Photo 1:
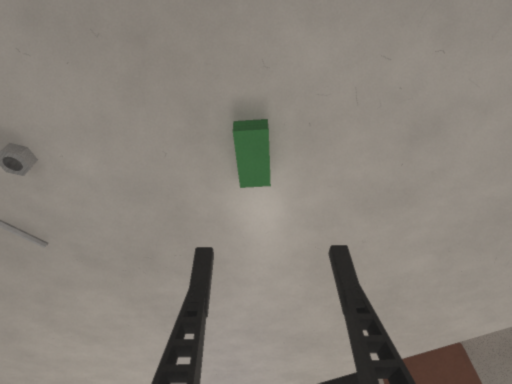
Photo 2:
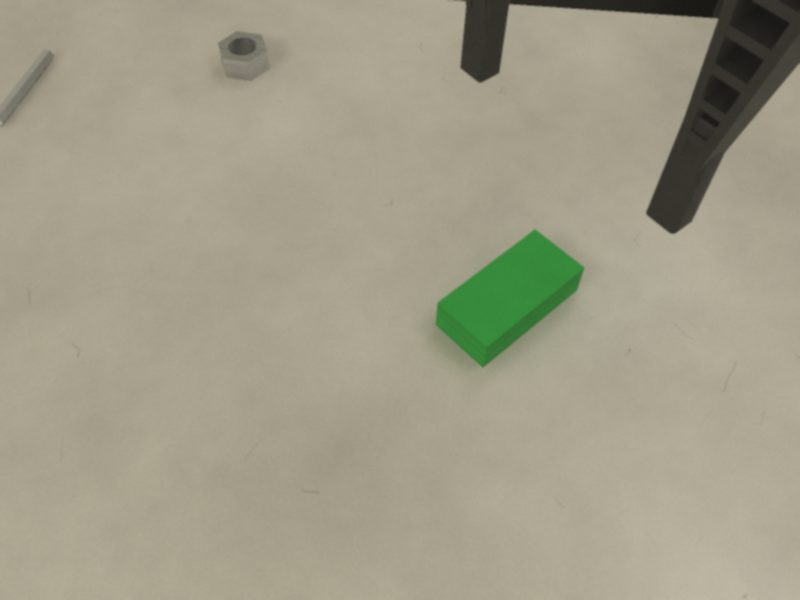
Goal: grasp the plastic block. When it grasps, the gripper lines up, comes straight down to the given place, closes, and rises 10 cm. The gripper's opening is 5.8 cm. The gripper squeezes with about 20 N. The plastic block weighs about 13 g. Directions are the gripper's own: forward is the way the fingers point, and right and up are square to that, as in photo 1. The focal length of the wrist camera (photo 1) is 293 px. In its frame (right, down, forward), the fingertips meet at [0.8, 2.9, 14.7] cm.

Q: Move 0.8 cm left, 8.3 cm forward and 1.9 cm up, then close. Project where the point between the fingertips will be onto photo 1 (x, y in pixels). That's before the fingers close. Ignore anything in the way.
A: [252, 131]

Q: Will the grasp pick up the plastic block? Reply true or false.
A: true
